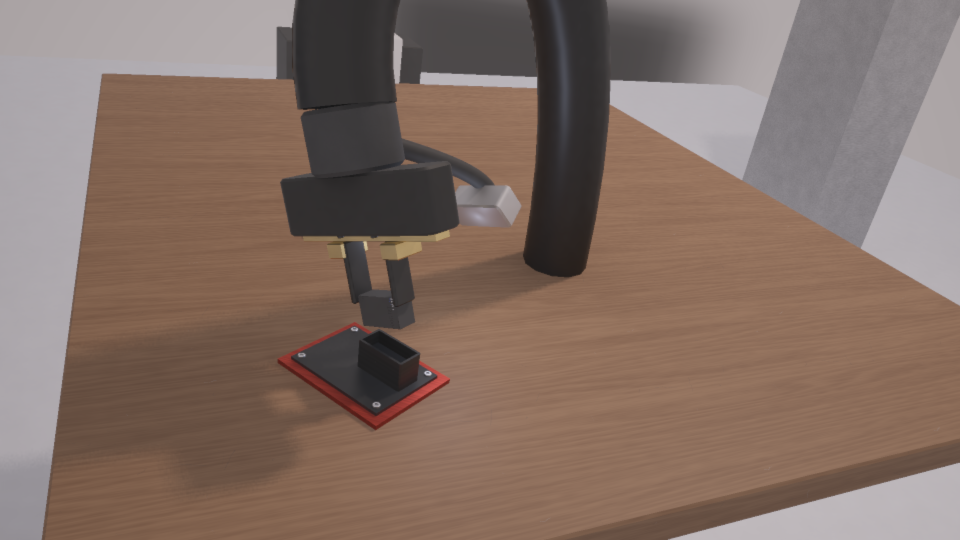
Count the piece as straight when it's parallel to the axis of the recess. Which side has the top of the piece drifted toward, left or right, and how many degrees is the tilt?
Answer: Left, 15°
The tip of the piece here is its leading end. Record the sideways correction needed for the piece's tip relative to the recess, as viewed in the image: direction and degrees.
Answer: Left, 15°
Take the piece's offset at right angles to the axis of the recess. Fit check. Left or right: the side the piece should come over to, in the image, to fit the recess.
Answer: Right
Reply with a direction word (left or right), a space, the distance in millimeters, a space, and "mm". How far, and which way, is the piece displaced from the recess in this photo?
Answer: left 1.9 mm
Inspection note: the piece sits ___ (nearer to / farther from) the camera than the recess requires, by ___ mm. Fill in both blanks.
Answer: Farther from, 4.3 mm
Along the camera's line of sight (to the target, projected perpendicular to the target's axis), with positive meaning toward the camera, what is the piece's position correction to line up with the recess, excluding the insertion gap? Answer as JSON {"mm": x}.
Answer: {"mm": 4.3}
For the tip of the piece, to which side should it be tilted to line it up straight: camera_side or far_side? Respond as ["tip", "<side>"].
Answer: ["tip", "far_side"]
